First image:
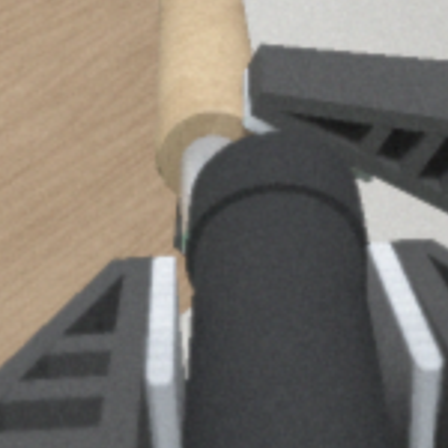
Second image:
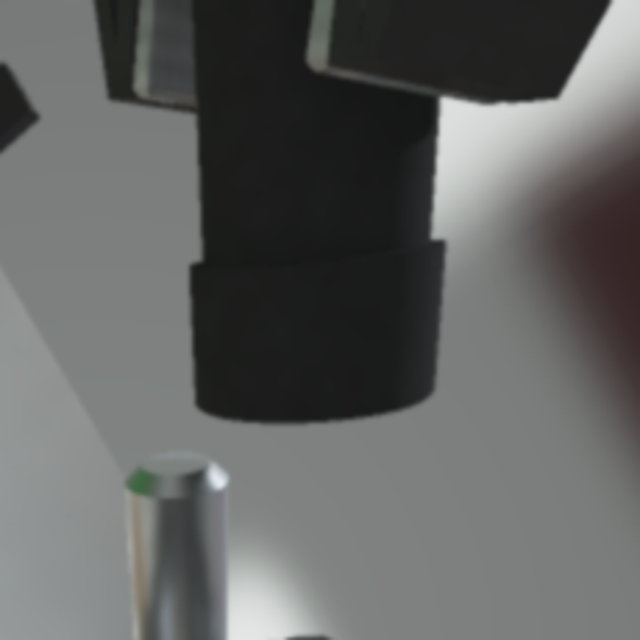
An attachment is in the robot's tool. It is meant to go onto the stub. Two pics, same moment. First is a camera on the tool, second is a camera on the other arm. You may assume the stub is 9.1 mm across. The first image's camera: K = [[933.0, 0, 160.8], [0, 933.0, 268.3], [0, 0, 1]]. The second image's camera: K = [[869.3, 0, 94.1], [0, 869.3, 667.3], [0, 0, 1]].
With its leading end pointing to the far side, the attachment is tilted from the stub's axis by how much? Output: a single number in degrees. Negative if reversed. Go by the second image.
-3.4
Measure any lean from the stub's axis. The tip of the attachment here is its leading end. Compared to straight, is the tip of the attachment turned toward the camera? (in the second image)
Yes
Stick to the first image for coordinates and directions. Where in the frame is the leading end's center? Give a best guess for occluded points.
(274, 205)
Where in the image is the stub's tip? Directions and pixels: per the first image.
(218, 249)
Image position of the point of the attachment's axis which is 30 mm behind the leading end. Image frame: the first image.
(282, 392)
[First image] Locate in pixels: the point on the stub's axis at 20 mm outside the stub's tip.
(227, 360)
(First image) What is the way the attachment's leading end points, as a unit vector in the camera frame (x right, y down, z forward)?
[0.07, -0.60, 0.80]
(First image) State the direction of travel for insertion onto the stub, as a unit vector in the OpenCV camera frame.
[0.01, -0.60, 0.80]
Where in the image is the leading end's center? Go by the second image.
(310, 397)
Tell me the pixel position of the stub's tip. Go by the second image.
(175, 463)
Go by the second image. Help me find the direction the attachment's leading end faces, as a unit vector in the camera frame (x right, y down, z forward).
[0.10, 0.88, 0.46]
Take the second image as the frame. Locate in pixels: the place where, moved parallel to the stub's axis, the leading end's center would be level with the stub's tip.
(308, 456)
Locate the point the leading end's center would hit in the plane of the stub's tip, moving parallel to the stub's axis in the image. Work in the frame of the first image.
(270, 181)
